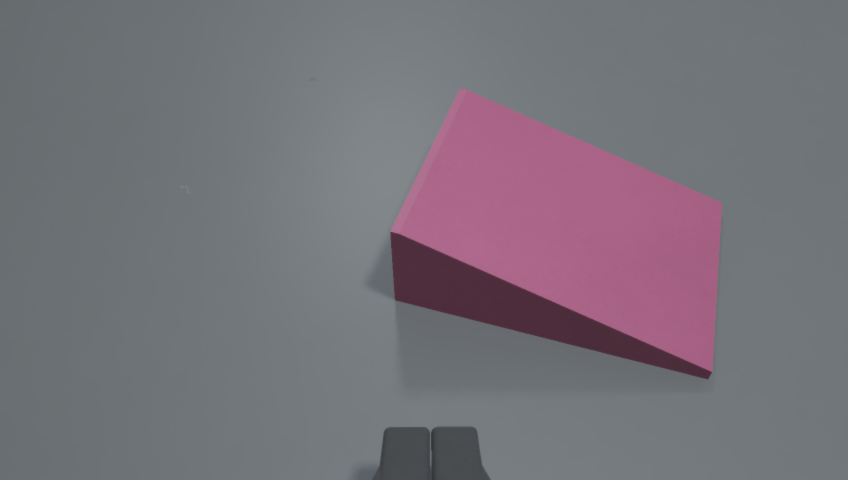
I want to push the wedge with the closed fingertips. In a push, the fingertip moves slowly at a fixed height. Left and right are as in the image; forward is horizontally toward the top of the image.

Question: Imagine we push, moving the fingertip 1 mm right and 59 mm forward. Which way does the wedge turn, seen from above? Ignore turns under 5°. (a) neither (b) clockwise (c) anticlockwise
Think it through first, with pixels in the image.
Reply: The push goes from (430, 479) to (431, 232).
In the image, it goes mostly up.
The center of mass is at (532, 222). Projected to the push's height, it's at (534, 206).
The push's line passes left of the center of mass.
Pushing up, left of the center of mass, turns it clockwise.
Answer: b
